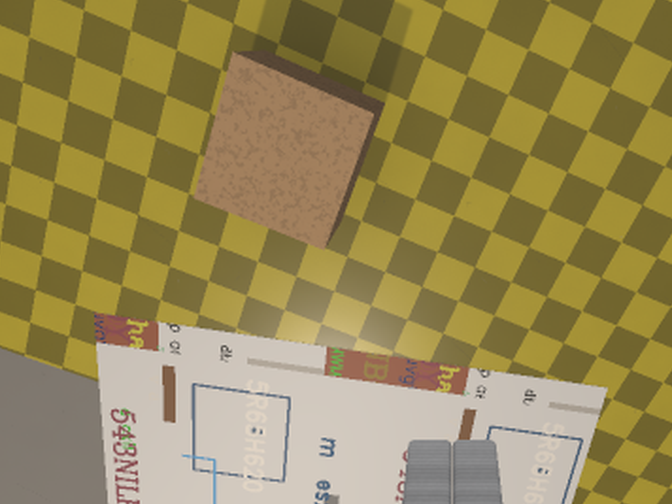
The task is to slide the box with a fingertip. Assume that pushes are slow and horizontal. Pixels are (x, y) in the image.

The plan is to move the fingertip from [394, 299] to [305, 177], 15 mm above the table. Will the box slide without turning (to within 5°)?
No.
